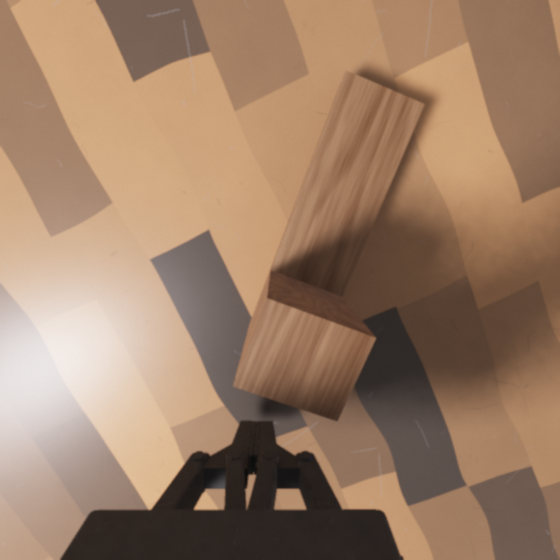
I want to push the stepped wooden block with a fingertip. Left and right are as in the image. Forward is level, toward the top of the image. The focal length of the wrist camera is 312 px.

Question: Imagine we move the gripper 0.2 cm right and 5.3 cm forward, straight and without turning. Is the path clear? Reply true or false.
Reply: false

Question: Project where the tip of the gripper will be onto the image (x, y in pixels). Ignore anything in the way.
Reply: (260, 327)

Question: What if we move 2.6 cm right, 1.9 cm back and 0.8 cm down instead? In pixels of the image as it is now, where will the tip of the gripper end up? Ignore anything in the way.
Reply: (306, 450)
